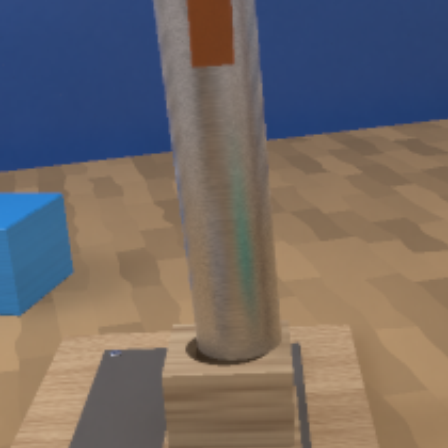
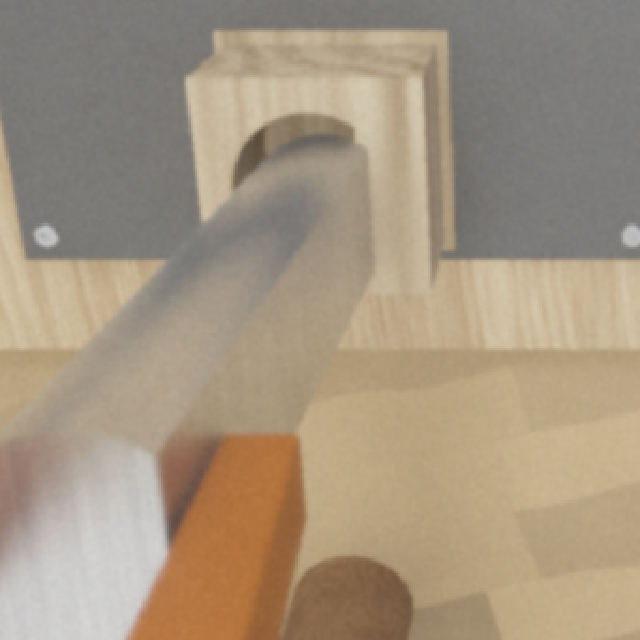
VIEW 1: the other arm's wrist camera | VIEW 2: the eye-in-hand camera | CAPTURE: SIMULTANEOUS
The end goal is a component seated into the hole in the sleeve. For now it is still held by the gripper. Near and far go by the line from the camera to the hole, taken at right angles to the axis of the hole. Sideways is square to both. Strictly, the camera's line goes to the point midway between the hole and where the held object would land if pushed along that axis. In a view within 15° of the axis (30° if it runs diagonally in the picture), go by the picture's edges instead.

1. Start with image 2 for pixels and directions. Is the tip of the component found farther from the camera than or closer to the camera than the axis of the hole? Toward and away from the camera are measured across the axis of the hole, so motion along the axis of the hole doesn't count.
Farther
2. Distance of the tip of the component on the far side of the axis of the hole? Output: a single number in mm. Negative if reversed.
+1.7
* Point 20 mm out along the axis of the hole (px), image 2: [287, 234]
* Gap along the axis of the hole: 0.9 mm
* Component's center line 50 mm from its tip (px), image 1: [222, 182]
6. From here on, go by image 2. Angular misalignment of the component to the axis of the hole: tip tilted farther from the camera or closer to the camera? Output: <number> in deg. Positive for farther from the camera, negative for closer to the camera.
+1
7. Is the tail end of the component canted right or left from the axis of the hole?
Left
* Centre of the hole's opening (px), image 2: [312, 190]
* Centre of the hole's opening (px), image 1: [228, 346]
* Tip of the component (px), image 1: [239, 340]
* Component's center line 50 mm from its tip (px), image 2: [245, 330]
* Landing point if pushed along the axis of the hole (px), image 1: [239, 342]
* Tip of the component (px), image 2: [327, 210]
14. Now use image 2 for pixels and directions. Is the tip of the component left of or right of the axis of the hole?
Right
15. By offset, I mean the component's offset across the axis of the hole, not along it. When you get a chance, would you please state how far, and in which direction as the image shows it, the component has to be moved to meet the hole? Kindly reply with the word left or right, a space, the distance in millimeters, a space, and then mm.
left 3.7 mm
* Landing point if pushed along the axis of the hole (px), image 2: [328, 209]
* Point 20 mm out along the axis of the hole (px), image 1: [225, 285]
